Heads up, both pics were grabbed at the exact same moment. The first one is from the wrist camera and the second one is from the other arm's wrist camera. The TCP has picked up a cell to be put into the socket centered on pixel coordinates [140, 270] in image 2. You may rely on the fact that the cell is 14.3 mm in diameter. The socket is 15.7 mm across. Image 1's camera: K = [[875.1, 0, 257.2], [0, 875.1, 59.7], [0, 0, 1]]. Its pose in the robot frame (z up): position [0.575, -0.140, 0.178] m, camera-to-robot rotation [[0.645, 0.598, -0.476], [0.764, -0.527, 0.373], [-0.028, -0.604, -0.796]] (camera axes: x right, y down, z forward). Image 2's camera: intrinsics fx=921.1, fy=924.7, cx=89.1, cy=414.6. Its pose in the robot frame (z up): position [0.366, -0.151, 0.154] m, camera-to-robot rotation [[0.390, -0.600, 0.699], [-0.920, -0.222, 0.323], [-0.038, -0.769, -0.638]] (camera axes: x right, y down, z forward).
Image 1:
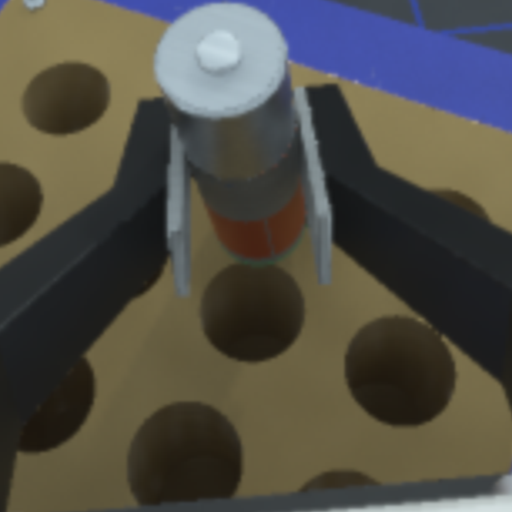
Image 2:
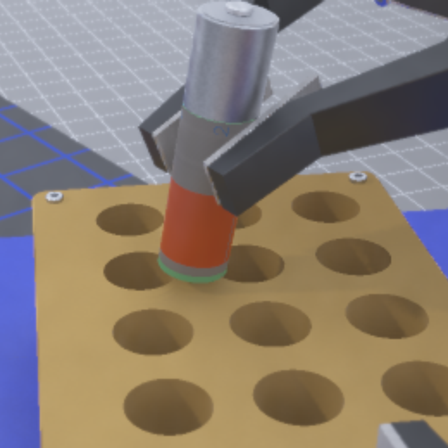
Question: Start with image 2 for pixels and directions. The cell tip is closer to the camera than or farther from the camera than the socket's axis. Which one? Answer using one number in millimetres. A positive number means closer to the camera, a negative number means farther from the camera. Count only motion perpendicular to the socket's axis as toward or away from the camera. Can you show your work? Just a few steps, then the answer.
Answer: Image 2: tip at (191, 265), socket at (140, 270)
Image 1: tip at (260, 221), socket at (308, 184)
Let g be the gap along the axis, d the offset away from image 2's camera, and s the offset to the right in image 2
s ≈ 10.7 mm
In image 2 it looks 0.8 mm out along the axis: 0.86 g + 0.51 d - 0.02 s = 0.8
In image 1 it looks -7.2 mm across the axis (right is positive): 0.89 d - 0.46 s = -7.2
Solving: g = 2.7 mm, d = -2.6 mm
Final answer: 2.6
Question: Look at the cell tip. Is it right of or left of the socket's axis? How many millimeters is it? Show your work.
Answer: Tip at (191, 265), socket at (140, 270)
Gap along the axis ≈ 2.6 mm
Pushed straight in, it lands at (191, 277)
Its miss has a component of 51.2 px right
Scale that way ≈ 4.78 px/mm
Offset = 51.2 / 4.78 = 10.7 mm
Final answer: right, 10.7 mm
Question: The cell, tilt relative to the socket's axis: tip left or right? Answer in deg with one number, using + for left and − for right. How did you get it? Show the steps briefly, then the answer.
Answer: Tip at (191, 265)
50 mm back along its center line: (238, 12)
If it were straight, that would be at (201, 11)
The difference has a component of 37.6 px right
At about 5.86 px/mm, that's 37.6 / 5.86 = 6.4 mm
Its top leans asin(6.4 / 50) = 7° that way, so its tip points left
Final answer: 7
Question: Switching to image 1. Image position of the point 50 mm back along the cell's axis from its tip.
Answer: (220, 56)
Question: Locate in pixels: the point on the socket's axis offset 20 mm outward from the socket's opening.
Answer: (310, 115)
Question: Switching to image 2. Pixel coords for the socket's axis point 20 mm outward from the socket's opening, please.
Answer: (140, 182)
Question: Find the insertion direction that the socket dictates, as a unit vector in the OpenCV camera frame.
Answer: [0.04, 0.77, 0.64]
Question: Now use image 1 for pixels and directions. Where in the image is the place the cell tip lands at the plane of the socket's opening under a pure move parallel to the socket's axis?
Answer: (260, 229)
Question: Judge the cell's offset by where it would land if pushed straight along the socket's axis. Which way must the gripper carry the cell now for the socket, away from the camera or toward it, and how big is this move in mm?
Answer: Away from the camera, 8.0 mm.
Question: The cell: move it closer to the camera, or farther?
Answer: Farther
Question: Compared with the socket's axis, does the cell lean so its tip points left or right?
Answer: right
